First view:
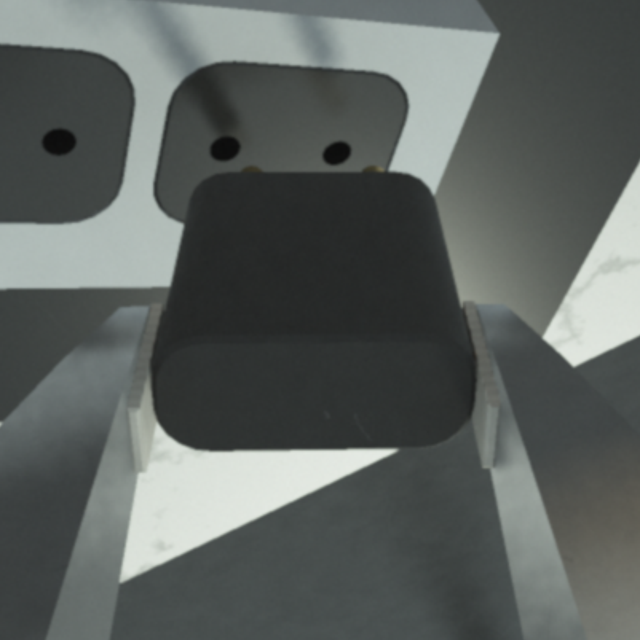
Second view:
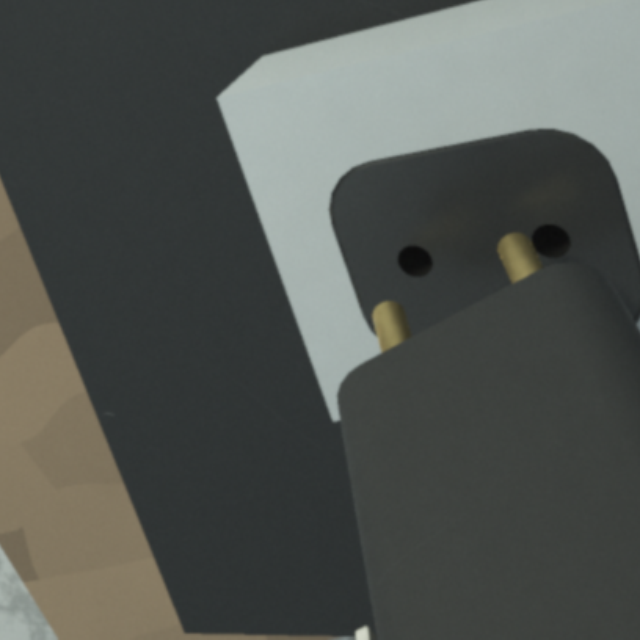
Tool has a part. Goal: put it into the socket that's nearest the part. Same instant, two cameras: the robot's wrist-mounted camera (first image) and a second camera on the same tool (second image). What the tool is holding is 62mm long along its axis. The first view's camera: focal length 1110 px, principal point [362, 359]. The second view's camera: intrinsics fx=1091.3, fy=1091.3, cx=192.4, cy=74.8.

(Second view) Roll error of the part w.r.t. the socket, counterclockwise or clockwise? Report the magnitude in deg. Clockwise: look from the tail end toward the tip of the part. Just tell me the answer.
Counterclockwise, 13 degrees
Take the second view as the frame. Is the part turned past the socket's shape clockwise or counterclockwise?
counterclockwise
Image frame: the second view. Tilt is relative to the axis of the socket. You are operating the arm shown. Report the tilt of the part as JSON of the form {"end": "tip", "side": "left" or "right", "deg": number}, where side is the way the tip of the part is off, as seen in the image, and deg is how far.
{"end": "tip", "side": "left", "deg": 23}
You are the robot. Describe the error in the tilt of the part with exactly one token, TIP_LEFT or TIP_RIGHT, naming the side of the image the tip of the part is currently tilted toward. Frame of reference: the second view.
TIP_LEFT
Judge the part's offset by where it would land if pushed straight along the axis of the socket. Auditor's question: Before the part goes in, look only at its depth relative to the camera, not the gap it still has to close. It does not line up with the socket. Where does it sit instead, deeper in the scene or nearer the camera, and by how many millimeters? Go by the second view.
Deeper in the scene, 1.9 mm
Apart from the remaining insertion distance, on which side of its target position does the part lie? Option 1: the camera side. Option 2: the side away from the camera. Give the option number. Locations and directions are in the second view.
2
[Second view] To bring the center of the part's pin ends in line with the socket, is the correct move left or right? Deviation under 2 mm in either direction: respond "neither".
Right
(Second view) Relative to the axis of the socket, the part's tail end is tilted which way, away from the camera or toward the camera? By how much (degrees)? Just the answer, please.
Away, 1 degree
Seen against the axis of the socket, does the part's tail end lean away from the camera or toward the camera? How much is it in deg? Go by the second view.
Away, 1 degree
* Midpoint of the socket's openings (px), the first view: [282, 151]
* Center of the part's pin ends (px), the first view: [312, 177]
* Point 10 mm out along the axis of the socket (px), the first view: [298, 191]
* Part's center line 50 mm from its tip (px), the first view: [314, 340]
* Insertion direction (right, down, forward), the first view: [-0.30, -0.73, 0.61]
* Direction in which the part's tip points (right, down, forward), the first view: [-0.04, -0.53, 0.85]
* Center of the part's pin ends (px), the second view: [449, 278]
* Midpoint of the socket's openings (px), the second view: [481, 251]
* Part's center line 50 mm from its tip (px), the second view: [565, 603]
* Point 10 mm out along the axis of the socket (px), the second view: [469, 286]
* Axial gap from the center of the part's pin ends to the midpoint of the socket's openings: 6.7 mm
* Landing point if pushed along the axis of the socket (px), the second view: [458, 256]
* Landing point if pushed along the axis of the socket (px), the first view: [301, 151]
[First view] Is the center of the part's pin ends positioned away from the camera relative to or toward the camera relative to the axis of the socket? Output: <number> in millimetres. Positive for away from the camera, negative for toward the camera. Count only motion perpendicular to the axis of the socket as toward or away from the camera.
1.5
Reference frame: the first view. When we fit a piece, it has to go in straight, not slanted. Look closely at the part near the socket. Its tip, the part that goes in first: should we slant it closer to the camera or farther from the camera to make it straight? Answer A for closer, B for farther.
A
